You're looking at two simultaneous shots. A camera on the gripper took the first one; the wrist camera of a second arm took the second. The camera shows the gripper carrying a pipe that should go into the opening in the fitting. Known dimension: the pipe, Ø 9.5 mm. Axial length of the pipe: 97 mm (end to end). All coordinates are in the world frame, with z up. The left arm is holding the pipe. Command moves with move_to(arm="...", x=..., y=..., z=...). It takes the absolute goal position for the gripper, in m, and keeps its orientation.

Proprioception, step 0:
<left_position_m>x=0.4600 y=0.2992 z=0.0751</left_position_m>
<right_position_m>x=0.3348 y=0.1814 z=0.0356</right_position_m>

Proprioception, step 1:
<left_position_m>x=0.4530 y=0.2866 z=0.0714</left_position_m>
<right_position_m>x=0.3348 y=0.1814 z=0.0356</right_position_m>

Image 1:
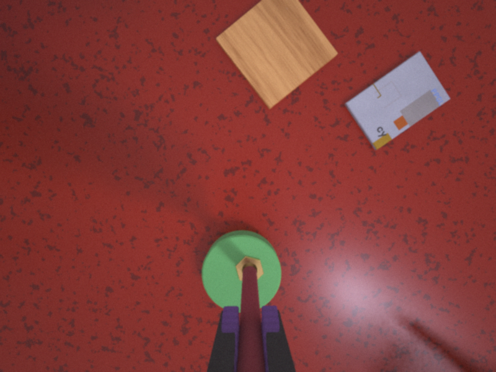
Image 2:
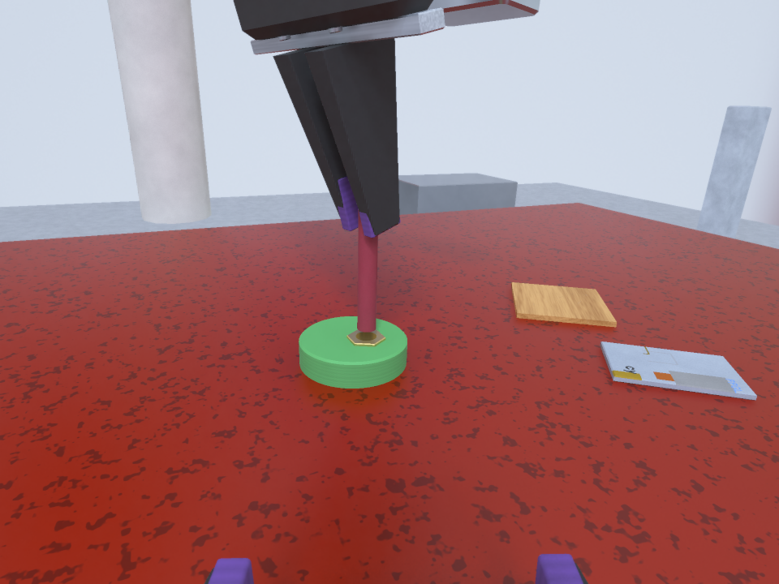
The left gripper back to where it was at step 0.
move_to(arm="left", x=0.4600, y=0.2992, z=0.0751)

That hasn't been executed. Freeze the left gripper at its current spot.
move_to(arm="left", x=0.4530, y=0.2866, z=0.0714)
